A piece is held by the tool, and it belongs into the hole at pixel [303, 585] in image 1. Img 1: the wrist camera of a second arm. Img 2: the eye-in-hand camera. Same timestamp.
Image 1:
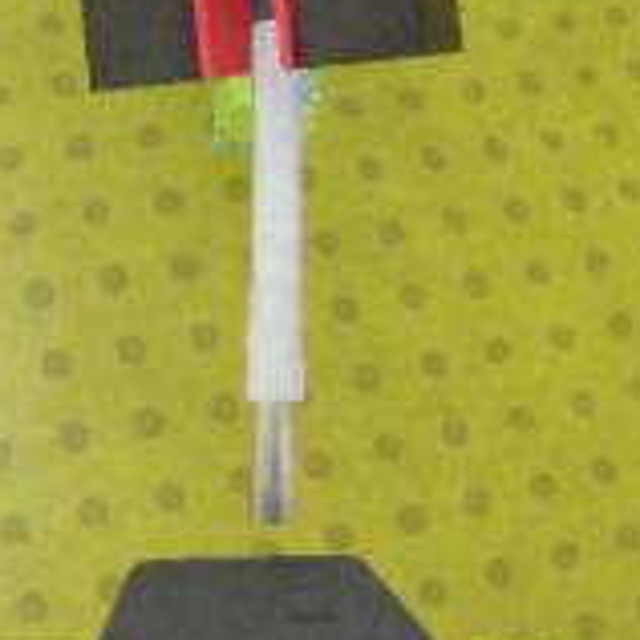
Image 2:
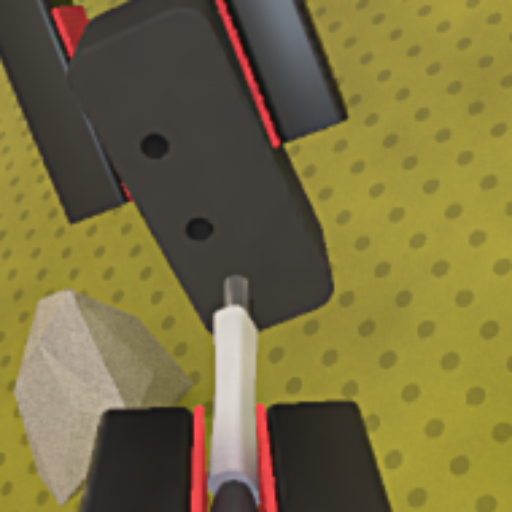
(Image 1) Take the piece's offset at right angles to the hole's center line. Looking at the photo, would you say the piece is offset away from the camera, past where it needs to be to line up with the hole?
Yes
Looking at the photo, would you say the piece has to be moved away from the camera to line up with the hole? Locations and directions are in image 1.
No
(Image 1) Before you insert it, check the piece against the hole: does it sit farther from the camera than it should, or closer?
Farther
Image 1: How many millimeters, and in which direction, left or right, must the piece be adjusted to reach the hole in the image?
2.8 mm, right
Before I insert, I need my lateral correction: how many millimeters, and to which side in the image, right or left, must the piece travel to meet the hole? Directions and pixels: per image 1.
2.8 mm, right
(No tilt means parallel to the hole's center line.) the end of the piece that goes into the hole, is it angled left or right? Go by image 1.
left
